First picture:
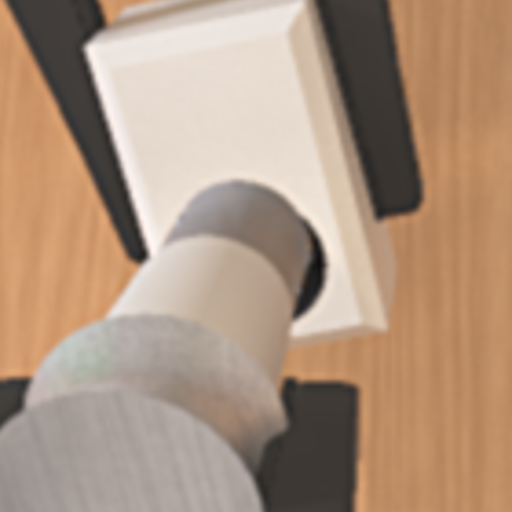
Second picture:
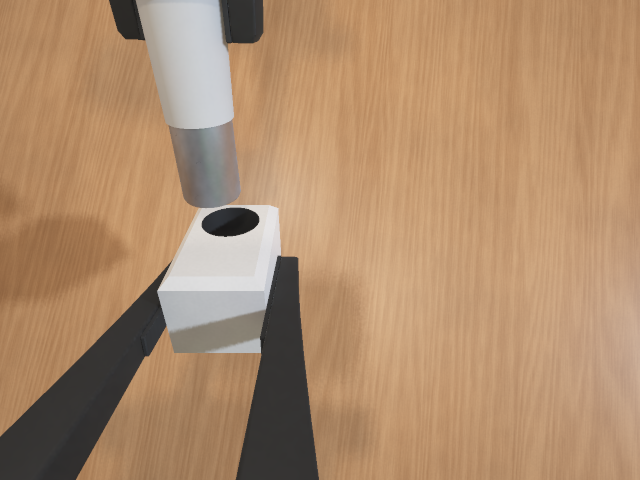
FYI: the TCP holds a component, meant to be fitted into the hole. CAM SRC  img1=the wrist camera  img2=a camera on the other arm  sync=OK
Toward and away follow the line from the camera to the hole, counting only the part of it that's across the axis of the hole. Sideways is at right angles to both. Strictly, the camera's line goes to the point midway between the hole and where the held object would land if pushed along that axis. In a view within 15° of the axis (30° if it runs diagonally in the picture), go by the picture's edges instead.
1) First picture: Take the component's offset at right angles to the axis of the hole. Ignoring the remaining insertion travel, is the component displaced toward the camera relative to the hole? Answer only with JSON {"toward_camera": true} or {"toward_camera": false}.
{"toward_camera": true}
